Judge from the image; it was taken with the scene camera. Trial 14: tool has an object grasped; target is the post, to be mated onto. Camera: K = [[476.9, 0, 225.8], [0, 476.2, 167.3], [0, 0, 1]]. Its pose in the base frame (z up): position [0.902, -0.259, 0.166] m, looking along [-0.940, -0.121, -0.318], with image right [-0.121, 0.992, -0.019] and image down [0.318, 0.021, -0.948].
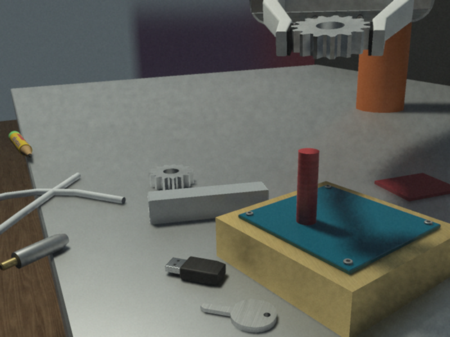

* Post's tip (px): (308, 150)
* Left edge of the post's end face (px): (298, 150)
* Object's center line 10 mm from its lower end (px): (330, 29)
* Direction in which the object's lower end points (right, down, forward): [0.08, 0.85, 0.52]
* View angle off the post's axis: 73.5 deg
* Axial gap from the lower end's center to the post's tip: 62.9 mm
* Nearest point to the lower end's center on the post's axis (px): (312, 47)
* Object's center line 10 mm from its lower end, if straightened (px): (330, 29)
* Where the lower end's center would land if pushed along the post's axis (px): (324, 149)

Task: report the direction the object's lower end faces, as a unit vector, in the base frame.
[-0.22, 0.04, -0.97]

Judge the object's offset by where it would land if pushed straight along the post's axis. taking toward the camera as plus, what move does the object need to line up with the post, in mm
+3.8 mm

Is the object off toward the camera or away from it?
away

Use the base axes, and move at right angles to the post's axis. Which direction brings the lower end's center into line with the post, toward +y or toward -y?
-y

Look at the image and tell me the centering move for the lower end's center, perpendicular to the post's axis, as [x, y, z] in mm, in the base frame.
[3.2, -9.9, 0.0]

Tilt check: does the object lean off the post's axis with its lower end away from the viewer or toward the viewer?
Away

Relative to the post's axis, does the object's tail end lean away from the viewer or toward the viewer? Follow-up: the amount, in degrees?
13.0 deg toward
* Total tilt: 13.1 deg
